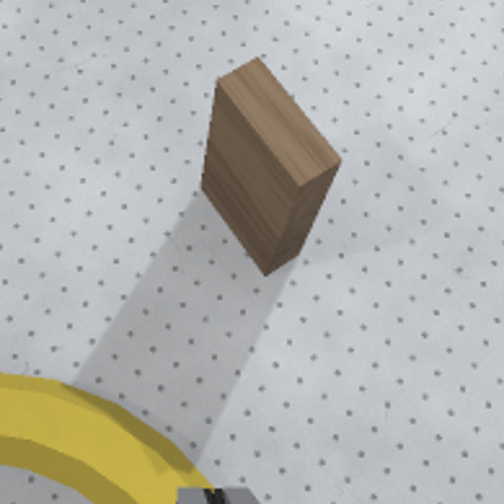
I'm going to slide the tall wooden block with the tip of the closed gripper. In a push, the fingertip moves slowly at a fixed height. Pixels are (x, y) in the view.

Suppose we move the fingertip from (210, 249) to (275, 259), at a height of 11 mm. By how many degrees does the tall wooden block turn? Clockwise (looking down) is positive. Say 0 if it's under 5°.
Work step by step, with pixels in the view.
In the view, it goes mostly right.
The center of mass is at (261, 175). Projected to the push's height, it's at (251, 210).
The push's line passes below the center of mass.
Pushing right, below the center of mass, turns it counterclockwise.
Answer: -24
